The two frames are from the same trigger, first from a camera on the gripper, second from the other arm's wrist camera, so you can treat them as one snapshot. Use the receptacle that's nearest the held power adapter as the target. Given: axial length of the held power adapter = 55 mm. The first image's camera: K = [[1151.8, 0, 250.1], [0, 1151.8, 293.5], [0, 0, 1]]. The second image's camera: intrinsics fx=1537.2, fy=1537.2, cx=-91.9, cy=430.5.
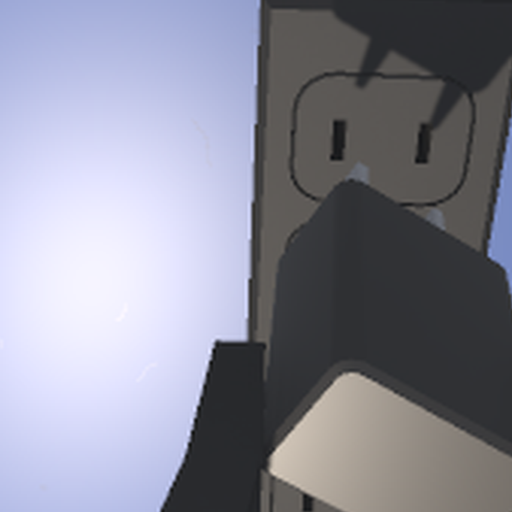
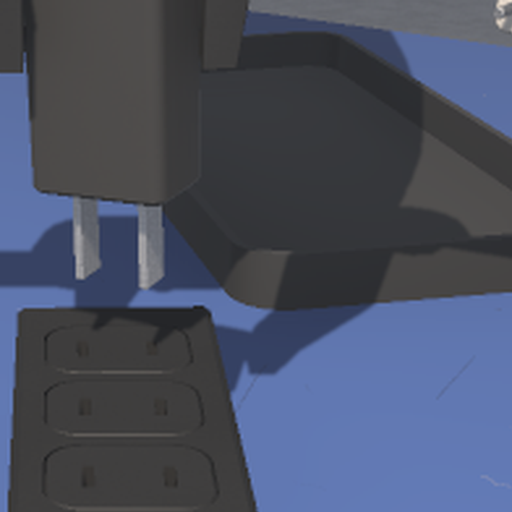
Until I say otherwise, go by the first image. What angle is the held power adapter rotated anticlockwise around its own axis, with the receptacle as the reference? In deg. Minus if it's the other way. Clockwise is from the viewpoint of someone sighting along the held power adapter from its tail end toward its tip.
-30

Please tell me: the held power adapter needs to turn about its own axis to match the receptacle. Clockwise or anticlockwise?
Anticlockwise

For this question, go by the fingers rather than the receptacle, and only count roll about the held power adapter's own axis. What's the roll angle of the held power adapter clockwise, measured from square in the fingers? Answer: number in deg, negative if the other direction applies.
30

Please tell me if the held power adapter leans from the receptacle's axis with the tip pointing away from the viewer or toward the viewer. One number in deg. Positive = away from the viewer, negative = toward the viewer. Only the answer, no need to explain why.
1

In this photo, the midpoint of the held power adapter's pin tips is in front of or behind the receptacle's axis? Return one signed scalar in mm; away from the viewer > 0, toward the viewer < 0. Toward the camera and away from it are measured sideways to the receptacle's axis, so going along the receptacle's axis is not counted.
2.2

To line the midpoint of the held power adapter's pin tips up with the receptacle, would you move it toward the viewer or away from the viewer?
Toward

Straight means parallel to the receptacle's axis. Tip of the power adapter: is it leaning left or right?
Right.

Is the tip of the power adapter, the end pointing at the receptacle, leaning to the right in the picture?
Yes

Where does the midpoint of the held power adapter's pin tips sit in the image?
(387,202)

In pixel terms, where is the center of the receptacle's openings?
(381,141)

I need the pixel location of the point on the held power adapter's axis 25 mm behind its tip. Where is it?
(393,302)

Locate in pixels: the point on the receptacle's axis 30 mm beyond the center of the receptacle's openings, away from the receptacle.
(397,247)

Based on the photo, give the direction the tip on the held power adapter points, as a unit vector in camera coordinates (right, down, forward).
[0.07, -0.55, 0.83]

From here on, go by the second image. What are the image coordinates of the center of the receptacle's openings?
(117,348)

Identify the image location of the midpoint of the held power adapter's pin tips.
(119,279)

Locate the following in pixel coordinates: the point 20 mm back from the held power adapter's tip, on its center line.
(116,171)

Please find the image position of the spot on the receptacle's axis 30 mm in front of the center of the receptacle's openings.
(120,192)

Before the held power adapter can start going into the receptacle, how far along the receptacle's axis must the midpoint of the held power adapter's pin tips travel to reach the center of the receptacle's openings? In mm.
14.6 mm

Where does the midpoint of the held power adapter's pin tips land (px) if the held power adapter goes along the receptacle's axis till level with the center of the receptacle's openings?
(118,353)

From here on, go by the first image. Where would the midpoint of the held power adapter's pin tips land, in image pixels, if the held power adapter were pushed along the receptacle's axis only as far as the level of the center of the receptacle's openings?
(380,155)

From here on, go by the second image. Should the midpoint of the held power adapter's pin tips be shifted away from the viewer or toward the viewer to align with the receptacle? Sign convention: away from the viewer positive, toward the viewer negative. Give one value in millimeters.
2.2

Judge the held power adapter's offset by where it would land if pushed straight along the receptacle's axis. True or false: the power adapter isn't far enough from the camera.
True
